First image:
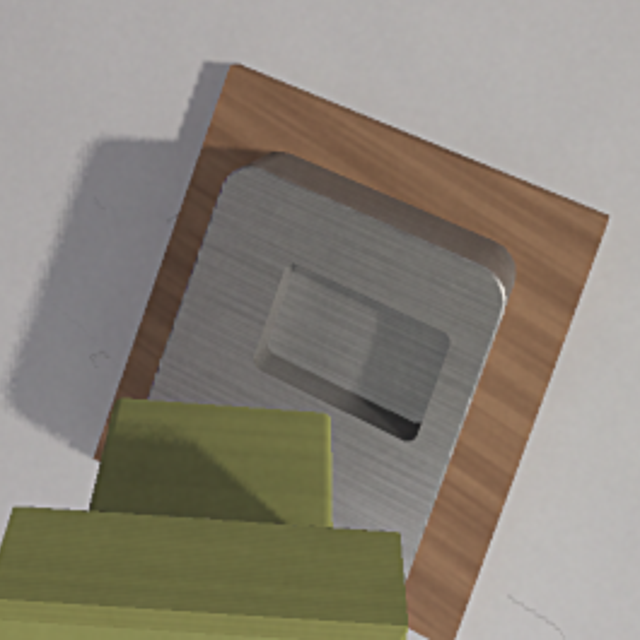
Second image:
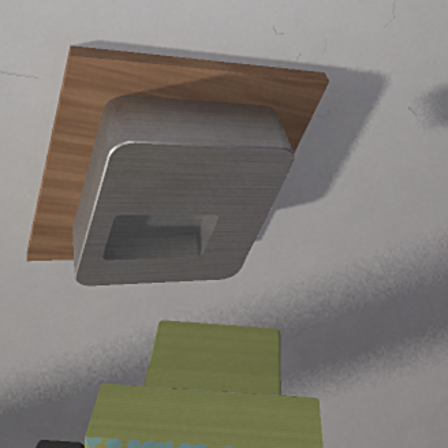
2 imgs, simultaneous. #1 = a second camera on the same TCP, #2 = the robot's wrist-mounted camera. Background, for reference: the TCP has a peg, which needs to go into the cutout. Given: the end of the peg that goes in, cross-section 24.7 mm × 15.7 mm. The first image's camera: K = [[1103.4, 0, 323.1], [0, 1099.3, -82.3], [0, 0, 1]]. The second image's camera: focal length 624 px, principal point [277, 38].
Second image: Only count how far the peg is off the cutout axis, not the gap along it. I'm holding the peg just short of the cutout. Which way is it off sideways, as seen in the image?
Right.
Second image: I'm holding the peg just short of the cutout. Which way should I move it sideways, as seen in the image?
Left.
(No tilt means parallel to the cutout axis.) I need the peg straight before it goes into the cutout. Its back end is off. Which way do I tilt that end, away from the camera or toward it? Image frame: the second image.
Away from the camera.
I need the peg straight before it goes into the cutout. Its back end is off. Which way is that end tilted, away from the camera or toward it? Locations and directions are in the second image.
Toward the camera.
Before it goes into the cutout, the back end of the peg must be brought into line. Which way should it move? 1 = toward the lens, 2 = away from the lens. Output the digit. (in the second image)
2
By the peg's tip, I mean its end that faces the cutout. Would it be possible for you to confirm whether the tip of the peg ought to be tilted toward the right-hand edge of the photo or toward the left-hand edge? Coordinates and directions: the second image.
It ought to be tilted toward the left-hand edge.
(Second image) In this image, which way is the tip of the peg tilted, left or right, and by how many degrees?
Right, 14 degrees
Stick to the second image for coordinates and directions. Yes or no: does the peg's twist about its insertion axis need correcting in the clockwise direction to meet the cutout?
Yes
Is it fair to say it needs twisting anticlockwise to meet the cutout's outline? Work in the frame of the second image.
No
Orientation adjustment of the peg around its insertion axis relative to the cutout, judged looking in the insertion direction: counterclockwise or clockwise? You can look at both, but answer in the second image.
clockwise
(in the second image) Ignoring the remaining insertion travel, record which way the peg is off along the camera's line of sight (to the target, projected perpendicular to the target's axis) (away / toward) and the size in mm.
Toward, 2.3 mm
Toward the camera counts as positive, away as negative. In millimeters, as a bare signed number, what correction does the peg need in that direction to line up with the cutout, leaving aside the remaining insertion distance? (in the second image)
-2.3
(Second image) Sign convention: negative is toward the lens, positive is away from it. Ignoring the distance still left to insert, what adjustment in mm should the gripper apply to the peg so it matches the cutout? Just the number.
2.3
